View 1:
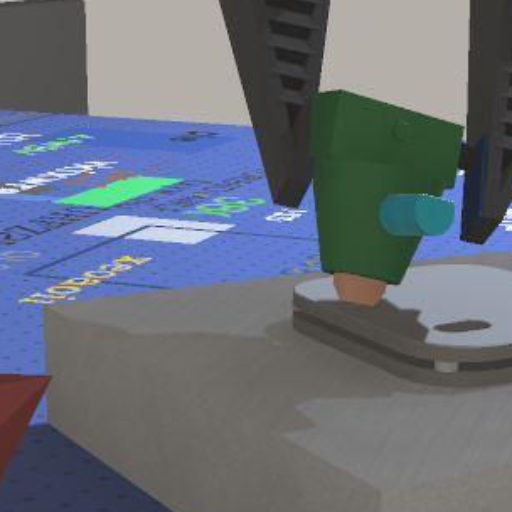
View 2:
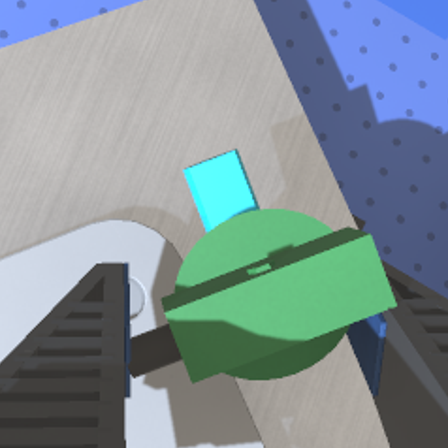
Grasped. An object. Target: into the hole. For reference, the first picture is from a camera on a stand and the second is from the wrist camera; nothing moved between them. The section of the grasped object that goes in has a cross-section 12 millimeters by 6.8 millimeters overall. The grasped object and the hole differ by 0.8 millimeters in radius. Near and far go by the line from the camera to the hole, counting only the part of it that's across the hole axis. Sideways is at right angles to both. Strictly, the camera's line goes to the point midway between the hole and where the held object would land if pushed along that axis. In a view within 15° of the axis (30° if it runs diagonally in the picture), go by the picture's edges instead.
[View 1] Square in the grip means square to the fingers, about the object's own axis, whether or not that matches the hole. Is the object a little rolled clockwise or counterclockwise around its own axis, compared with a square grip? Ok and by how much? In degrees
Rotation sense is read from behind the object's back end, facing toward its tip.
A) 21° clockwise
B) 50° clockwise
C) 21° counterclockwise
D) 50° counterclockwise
C

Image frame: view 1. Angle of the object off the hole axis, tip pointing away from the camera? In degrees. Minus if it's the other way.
-17

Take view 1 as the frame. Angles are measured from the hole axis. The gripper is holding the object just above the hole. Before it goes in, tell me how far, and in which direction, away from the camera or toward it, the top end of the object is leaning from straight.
17 degrees, away from the camera

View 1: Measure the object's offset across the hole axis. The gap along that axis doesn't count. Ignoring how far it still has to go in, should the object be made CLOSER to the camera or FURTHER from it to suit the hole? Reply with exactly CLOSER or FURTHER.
FURTHER

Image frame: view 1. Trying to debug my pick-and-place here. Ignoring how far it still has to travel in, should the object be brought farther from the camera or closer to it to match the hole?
Farther

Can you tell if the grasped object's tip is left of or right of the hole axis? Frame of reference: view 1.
Left

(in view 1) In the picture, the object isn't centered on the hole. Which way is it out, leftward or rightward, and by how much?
Leftward, 22.6 mm
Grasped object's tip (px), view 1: (356, 303)
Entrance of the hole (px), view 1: (461, 325)
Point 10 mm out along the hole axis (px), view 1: (463, 281)
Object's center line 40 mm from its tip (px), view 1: (388, 117)
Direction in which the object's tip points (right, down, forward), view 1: [-0.17, 0.99, -0.02]
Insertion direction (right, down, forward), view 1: [-0.02, 0.96, 0.28]
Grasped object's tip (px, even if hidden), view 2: (243, 272)
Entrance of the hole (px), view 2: (111, 303)
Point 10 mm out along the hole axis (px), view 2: (122, 297)
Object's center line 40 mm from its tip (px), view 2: (278, 307)
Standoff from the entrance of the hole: 6.8 mm
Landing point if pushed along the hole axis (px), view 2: (232, 277)
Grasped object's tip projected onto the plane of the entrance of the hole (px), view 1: (355, 334)

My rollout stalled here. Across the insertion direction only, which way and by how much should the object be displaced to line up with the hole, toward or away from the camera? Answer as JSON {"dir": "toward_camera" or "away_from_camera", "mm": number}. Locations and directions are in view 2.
{"dir": "toward_camera", "mm": 24.1}

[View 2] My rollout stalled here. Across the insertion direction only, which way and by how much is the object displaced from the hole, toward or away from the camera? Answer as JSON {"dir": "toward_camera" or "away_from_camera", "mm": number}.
{"dir": "away_from_camera", "mm": 24.1}
